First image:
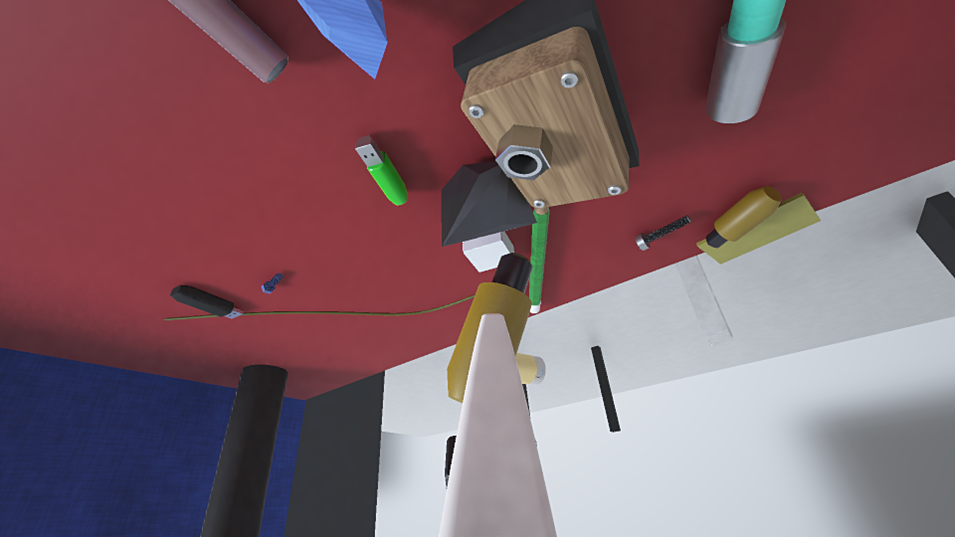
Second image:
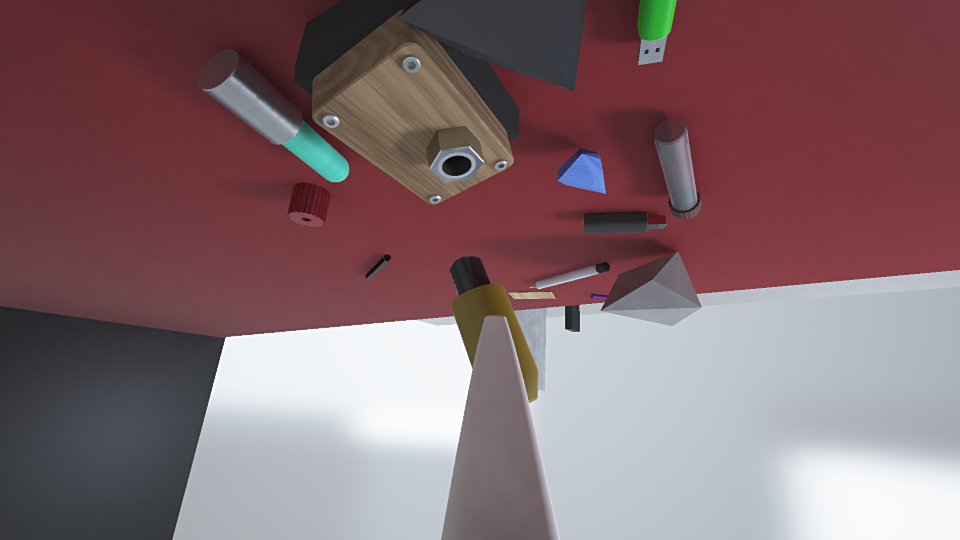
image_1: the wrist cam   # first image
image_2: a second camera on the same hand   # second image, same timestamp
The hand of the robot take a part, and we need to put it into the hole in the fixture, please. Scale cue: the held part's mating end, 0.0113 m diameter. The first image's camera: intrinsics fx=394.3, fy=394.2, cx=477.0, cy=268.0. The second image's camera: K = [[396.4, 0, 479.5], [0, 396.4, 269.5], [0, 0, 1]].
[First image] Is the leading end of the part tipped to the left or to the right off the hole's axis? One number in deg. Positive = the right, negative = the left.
10
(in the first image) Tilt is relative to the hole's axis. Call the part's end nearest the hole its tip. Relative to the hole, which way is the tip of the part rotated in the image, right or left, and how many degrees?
Right, 10 degrees
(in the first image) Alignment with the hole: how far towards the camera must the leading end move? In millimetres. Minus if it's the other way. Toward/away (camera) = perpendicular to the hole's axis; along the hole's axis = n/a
-1
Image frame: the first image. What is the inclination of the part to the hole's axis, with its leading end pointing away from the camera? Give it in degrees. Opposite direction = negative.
0
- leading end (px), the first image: x=517, y=259
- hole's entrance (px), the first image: x=522, y=164
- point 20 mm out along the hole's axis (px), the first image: x=515, y=208
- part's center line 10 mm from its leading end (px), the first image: x=508, y=285
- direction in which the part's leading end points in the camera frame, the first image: [0.34, -0.86, 0.38]
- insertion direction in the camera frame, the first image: [0.17, -0.90, 0.41]
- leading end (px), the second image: x=464, y=261
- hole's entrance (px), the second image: x=456, y=166
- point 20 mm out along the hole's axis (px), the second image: x=464, y=209
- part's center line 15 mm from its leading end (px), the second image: x=478, y=300
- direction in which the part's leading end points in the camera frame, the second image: [-0.33, -0.85, 0.42]
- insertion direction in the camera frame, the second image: [-0.16, -0.89, 0.43]
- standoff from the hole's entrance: 40 mm
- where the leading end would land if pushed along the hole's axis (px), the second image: x=448, y=168
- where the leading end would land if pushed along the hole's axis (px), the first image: x=531, y=164
